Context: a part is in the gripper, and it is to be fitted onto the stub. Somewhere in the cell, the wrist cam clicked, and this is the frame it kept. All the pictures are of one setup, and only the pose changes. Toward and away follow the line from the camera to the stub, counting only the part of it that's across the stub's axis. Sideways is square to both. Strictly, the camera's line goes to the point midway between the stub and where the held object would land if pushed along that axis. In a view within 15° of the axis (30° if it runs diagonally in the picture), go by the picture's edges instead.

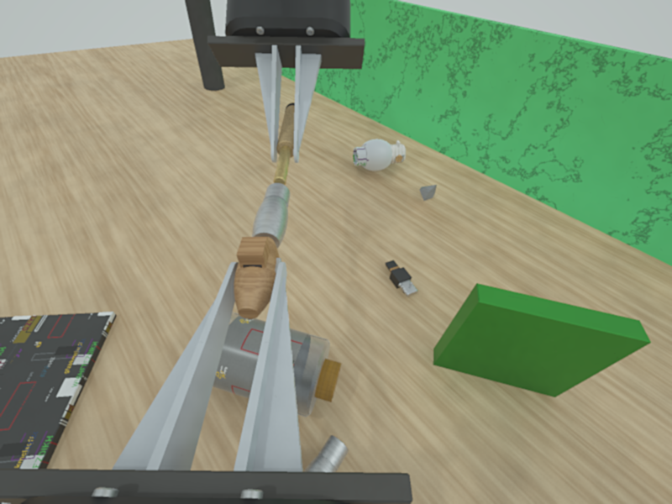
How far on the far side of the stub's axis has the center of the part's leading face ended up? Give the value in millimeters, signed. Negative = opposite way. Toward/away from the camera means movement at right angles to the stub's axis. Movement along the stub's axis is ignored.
1.3

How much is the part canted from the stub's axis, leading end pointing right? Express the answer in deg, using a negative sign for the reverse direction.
2

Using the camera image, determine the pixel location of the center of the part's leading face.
[278, 193]

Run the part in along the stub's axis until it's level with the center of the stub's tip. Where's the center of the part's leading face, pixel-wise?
[280, 184]

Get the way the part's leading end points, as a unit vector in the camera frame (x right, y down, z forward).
[0.01, -0.72, 0.70]

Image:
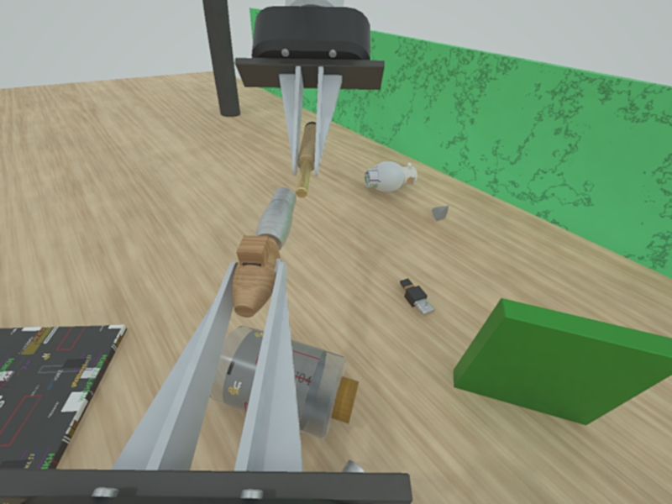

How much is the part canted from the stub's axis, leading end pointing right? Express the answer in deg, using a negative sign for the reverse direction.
3

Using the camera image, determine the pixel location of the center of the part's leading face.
[285, 197]

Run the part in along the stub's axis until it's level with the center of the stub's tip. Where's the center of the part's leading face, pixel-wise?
[286, 192]

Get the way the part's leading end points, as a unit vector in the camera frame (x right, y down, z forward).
[0.07, -0.67, 0.74]

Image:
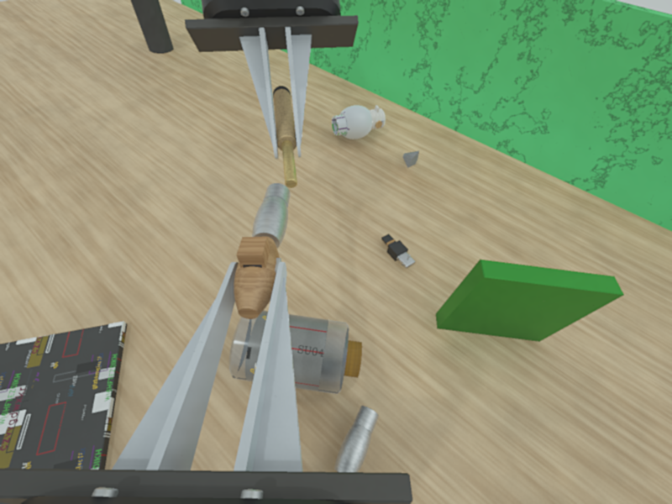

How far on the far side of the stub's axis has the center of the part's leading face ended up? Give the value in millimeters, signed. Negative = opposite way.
1.0

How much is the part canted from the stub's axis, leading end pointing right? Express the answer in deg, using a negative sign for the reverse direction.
10

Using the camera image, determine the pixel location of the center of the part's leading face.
[278, 193]

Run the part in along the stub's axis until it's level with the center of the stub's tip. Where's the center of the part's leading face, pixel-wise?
[277, 186]

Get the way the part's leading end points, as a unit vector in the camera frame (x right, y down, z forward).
[0.01, -0.72, 0.70]

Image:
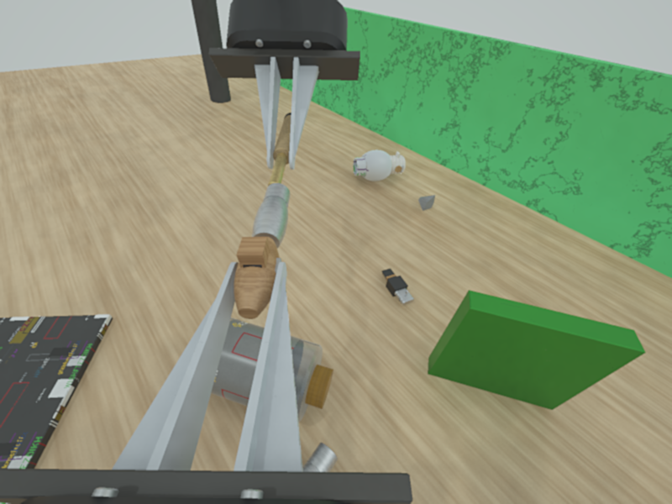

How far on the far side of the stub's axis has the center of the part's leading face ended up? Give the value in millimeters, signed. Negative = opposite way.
-4.2

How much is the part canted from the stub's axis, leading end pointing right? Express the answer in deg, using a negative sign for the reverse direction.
0

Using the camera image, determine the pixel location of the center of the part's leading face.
[278, 193]

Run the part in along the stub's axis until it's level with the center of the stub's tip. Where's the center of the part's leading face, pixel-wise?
[280, 184]

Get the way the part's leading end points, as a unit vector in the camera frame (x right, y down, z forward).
[0.01, -0.72, 0.70]

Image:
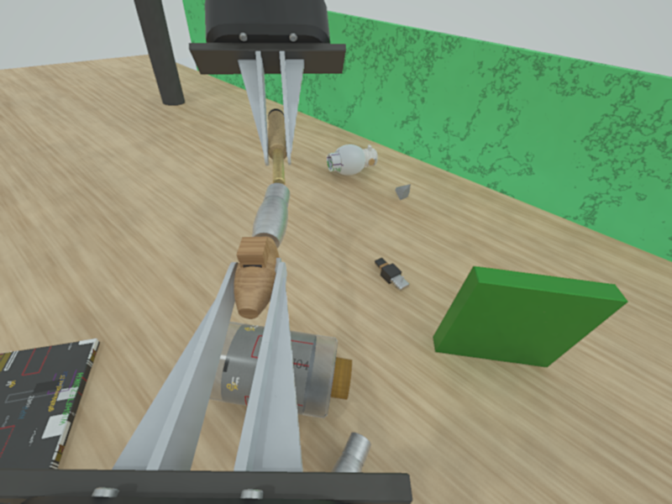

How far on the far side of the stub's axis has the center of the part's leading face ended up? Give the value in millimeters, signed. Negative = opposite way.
1.3

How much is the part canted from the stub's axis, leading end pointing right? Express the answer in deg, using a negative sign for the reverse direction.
9

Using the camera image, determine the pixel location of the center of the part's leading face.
[278, 193]

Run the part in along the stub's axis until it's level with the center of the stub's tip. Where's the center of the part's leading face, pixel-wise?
[278, 185]

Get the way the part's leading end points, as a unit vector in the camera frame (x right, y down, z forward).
[0.01, -0.72, 0.70]

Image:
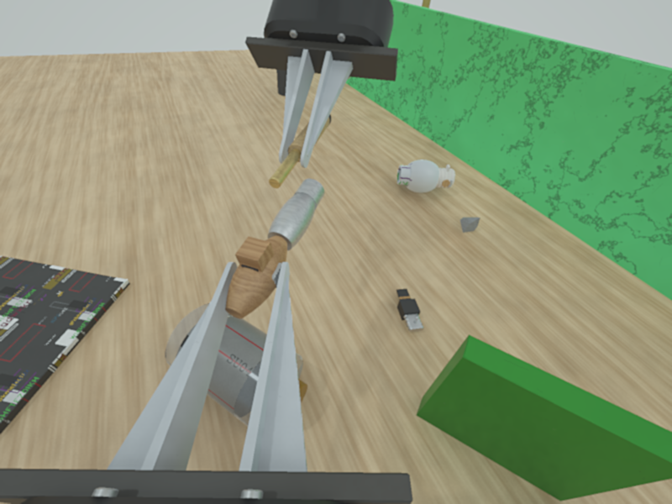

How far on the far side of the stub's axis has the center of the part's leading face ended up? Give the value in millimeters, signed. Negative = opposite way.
-15.4

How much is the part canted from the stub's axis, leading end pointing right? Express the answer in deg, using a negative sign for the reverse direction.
1

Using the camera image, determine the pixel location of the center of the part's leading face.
[313, 188]

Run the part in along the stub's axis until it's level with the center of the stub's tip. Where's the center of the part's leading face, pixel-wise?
[314, 187]

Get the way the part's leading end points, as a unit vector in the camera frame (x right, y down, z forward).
[0.34, -0.73, 0.58]

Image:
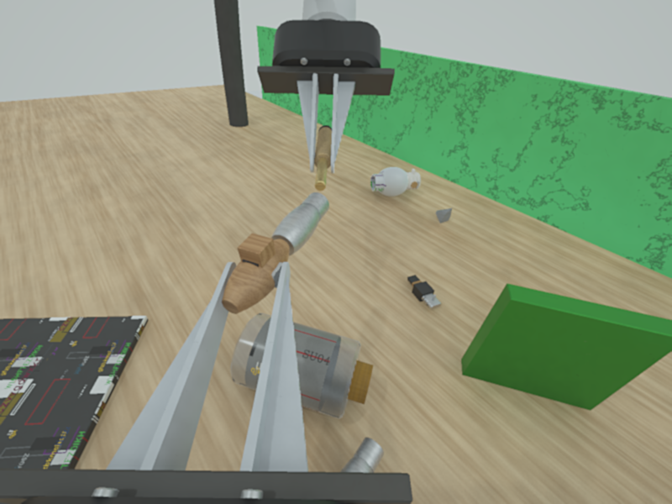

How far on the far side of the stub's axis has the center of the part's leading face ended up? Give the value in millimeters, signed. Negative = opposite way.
-3.4

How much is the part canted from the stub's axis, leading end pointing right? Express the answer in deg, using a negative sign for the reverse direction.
22

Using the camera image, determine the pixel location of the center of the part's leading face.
[318, 202]

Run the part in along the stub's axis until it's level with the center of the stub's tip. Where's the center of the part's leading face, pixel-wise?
[320, 181]

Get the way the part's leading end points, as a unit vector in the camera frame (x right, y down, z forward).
[0.39, -0.61, 0.69]

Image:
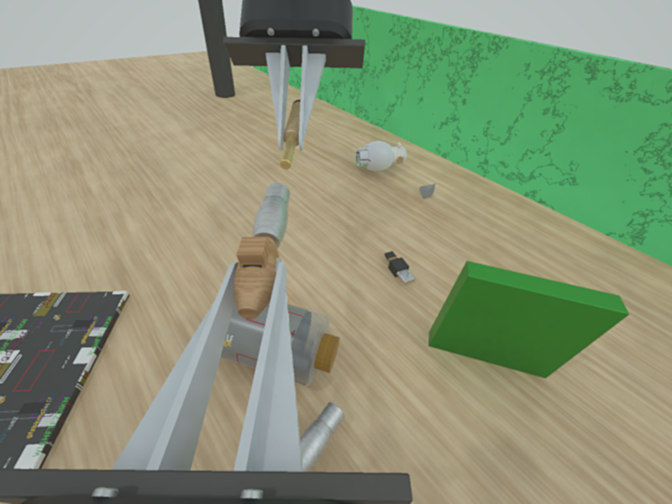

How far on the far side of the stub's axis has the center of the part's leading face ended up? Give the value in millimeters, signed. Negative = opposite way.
0.0

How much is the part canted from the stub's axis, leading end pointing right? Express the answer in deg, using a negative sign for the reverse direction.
0

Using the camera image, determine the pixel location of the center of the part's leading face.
[278, 193]

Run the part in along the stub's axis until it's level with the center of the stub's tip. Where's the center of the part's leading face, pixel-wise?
[285, 165]

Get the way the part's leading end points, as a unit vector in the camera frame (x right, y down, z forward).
[0.01, -0.72, 0.70]
